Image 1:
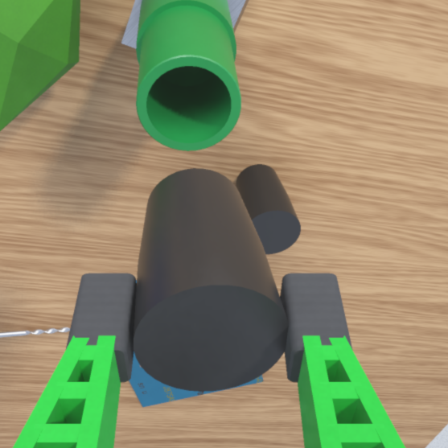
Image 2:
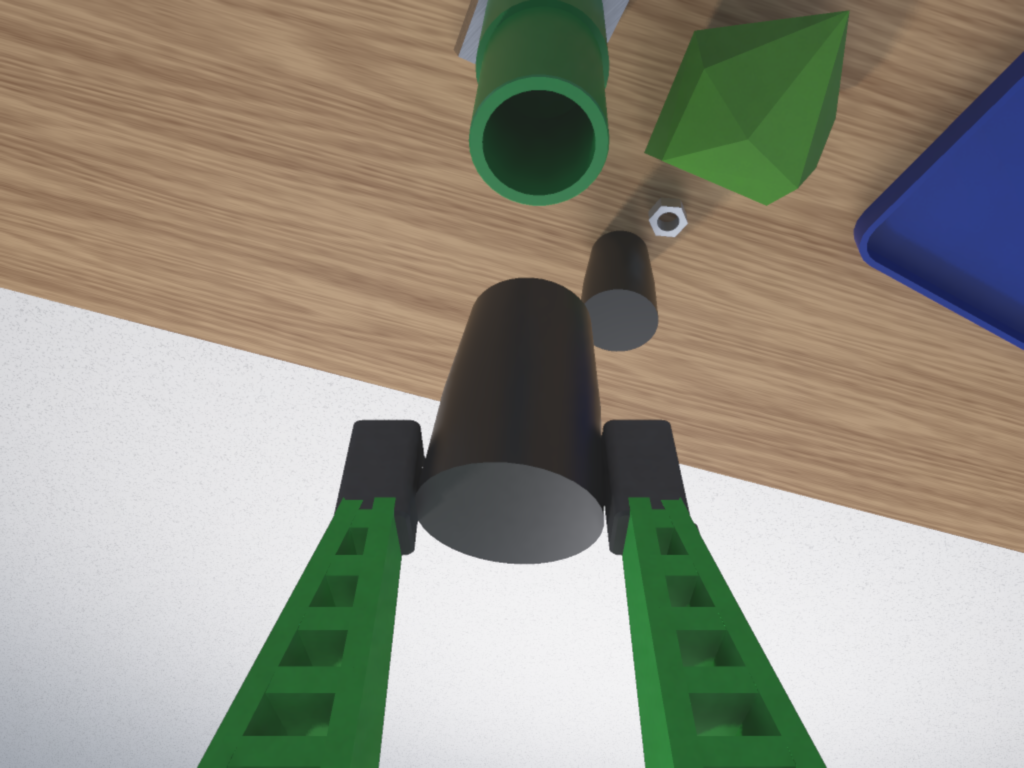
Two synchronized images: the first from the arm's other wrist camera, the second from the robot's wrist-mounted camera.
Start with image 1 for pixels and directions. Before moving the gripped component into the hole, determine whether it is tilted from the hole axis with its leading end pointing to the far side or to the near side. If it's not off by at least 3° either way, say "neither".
neither
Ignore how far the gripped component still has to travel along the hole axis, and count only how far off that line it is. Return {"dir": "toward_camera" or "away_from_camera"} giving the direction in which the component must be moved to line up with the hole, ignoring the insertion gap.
{"dir": "away_from_camera"}
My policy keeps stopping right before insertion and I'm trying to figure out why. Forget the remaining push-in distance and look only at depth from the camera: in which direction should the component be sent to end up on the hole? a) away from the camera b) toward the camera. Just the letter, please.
a
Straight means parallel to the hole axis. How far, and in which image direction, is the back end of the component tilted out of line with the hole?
3° to the right
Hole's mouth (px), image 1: (189, 106)
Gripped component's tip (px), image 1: (194, 209)
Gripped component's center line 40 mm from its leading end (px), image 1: (210, 328)
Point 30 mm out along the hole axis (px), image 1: (191, 155)
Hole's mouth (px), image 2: (538, 145)
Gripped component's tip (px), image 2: (530, 324)
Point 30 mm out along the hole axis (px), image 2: (535, 212)
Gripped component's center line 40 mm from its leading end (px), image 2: (510, 498)
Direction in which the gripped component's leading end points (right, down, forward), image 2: [0.10, -0.75, 0.66]
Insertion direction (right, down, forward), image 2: [0.05, -0.72, 0.69]
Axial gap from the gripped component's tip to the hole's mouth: 61.8 mm
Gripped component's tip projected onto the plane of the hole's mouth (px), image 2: (537, 163)
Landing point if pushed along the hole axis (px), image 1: (189, 93)
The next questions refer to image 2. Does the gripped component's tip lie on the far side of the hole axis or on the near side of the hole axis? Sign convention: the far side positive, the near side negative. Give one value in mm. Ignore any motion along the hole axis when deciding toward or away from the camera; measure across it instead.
4.8
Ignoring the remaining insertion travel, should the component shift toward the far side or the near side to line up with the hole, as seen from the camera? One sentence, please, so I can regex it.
It should shift toward the near side.
